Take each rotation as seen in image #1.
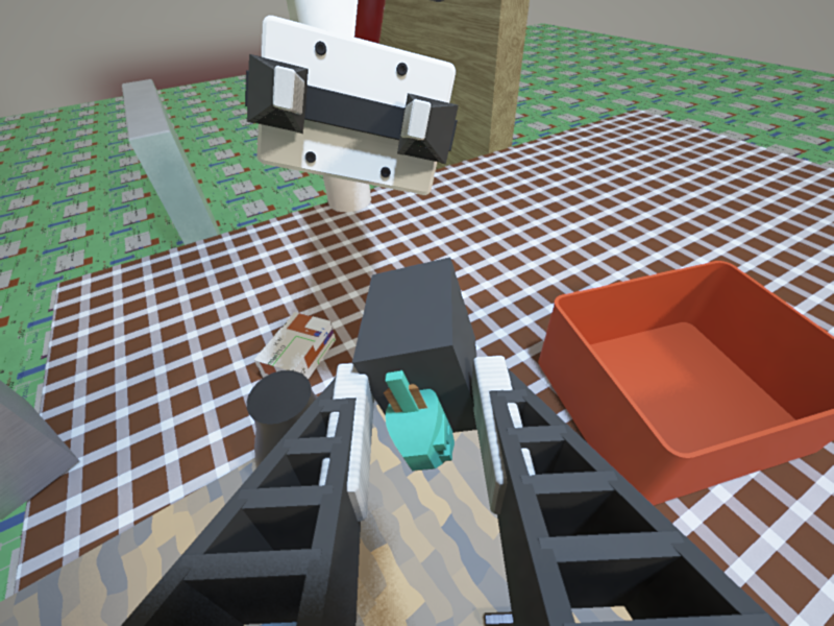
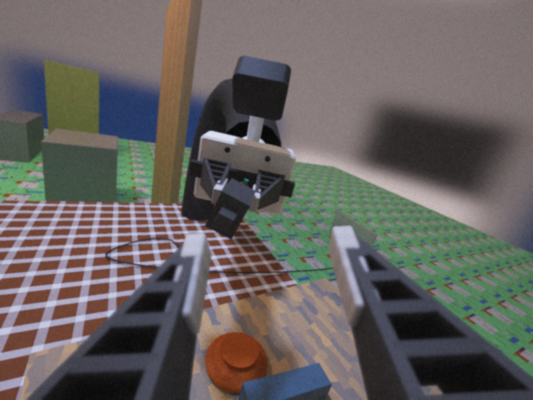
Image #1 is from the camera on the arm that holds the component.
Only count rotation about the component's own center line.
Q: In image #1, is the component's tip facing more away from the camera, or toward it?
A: Away
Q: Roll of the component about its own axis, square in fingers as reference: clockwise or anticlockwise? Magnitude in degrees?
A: Anticlockwise, 15°
